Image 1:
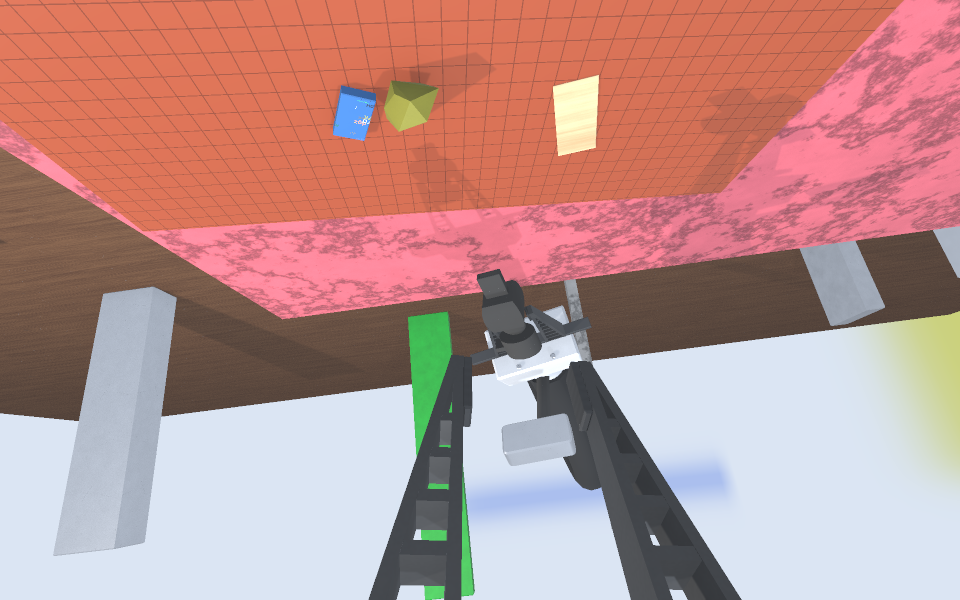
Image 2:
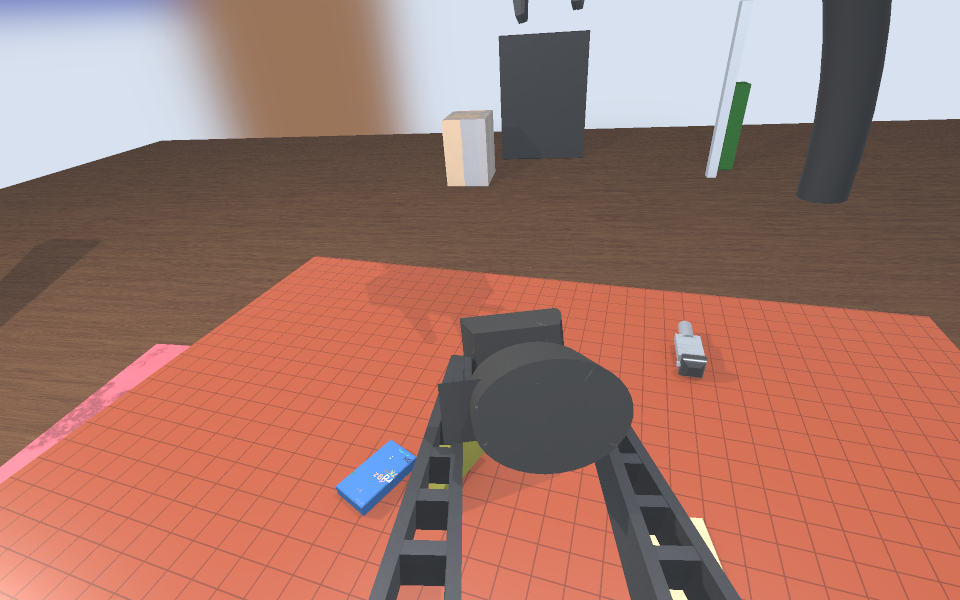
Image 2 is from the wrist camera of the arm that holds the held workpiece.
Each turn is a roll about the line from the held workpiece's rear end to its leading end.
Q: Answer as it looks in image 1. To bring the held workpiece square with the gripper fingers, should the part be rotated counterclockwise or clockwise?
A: Counterclockwise

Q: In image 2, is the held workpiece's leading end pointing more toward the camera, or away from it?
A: Away

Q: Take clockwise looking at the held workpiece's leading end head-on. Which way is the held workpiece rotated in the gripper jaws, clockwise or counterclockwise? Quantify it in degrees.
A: Clockwise, 9°

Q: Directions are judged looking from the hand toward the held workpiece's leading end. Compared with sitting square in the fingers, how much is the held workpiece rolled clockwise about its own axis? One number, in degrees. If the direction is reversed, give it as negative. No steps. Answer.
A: -9
